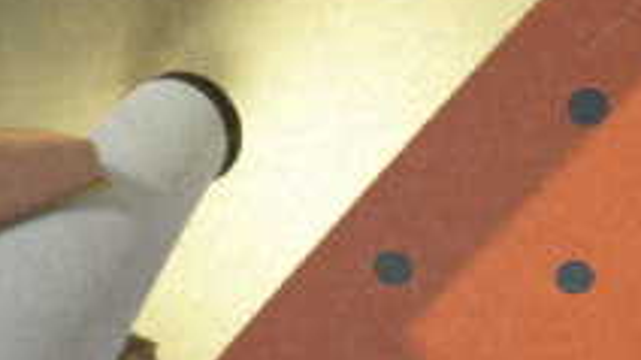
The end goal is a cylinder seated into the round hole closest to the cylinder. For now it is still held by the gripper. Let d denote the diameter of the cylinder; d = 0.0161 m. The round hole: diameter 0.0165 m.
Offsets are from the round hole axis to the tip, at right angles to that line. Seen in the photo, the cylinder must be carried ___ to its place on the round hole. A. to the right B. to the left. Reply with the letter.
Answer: A
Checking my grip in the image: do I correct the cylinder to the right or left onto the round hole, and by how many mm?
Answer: Right, 2.3 mm
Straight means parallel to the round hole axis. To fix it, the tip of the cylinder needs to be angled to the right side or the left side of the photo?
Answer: It needs to be angled to the right side.
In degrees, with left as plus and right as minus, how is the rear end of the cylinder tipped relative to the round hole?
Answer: -2°
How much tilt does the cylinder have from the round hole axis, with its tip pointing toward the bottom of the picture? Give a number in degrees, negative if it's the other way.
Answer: 4
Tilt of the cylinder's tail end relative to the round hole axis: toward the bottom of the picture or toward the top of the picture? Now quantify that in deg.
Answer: Up, 4°
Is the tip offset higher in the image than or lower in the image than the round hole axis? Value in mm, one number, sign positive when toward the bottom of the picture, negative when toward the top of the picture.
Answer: 0.8
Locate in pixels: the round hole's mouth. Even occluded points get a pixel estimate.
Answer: (187, 129)
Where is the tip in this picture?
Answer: (171, 137)
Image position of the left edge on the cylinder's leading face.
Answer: (118, 138)
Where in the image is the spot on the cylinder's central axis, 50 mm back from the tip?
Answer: (58, 285)
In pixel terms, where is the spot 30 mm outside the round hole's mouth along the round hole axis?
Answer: (124, 220)
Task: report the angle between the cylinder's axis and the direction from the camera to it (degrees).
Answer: 22°
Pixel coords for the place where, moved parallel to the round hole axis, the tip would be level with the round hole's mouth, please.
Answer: (172, 135)
